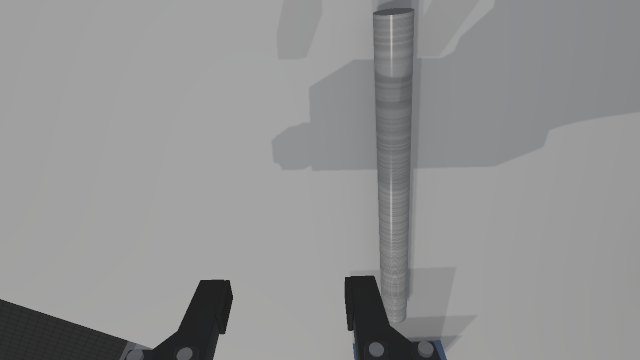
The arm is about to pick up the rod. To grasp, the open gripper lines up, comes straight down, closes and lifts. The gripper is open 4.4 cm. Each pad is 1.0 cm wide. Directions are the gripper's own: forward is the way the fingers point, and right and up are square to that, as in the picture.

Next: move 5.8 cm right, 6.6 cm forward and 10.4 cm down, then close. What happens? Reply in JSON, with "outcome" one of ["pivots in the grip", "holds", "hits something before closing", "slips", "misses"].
{"outcome": "holds"}

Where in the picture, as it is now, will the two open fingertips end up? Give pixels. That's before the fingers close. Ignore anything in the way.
(354, 316) and (417, 314)

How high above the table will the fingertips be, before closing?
0.8 cm

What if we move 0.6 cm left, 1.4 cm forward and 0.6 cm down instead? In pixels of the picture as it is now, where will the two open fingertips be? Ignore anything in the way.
(225, 272) and (327, 269)

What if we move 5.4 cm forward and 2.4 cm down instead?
(255, 242) and (336, 240)

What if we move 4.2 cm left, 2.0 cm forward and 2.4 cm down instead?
(156, 293) and (250, 290)

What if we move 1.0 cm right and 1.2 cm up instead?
(253, 266) and (371, 263)
